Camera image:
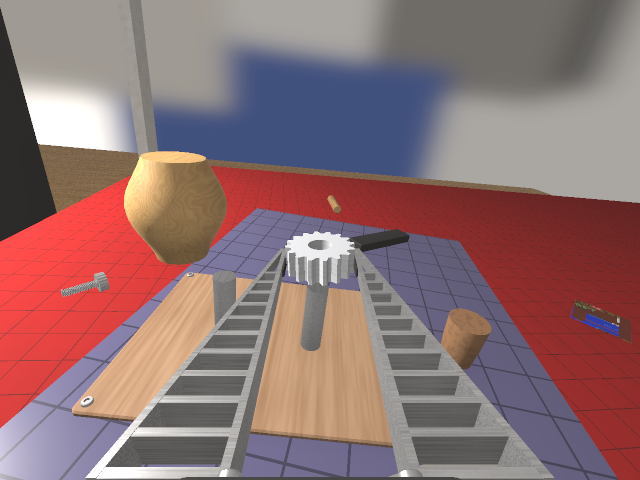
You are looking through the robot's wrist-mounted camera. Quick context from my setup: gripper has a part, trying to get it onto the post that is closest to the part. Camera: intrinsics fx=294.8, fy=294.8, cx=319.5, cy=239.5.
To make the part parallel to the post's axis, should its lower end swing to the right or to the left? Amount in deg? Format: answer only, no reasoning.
left, 7°
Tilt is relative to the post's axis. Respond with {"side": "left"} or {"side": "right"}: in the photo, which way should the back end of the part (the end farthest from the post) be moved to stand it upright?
{"side": "right"}
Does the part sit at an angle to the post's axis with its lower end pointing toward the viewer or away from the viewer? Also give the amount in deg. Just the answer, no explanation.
0°
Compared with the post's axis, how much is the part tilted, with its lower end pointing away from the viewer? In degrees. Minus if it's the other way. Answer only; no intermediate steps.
0
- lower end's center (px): (320, 267)
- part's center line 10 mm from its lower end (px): (320, 252)
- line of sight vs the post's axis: 56°
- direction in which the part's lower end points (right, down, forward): [0.00, 0.91, 0.41]
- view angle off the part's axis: 61°
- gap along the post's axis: 12.8 mm
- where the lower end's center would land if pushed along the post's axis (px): (317, 285)
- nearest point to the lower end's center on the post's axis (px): (320, 268)
